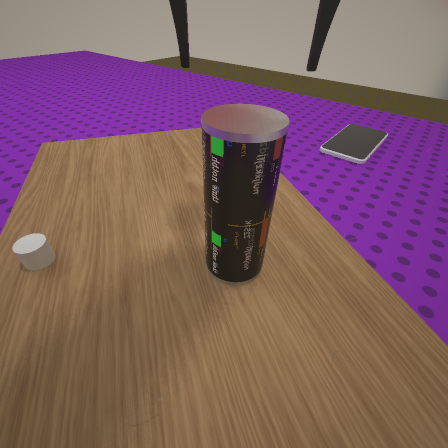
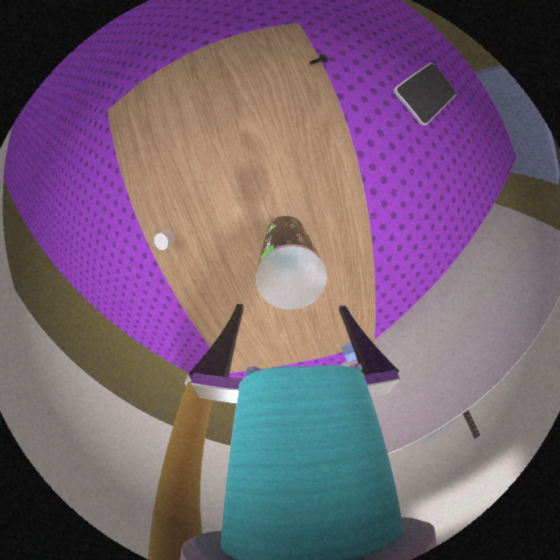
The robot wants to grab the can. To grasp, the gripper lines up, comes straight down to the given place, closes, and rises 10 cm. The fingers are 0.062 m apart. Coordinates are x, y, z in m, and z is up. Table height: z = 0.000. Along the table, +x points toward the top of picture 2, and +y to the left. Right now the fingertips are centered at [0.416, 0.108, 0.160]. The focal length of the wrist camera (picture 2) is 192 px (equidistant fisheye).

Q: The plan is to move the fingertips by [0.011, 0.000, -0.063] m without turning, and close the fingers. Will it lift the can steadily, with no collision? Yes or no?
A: Yes

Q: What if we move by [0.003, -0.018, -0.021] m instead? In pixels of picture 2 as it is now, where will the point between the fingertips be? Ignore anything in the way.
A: [315, 286]

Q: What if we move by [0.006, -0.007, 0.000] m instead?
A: [303, 300]

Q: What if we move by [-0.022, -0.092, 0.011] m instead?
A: [409, 334]

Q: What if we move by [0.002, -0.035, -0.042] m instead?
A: [331, 274]

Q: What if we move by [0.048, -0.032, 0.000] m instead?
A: [352, 234]

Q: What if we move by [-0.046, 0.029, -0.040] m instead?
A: [257, 321]

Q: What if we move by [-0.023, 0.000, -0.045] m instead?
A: [288, 297]

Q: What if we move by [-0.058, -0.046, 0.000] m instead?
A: [343, 360]
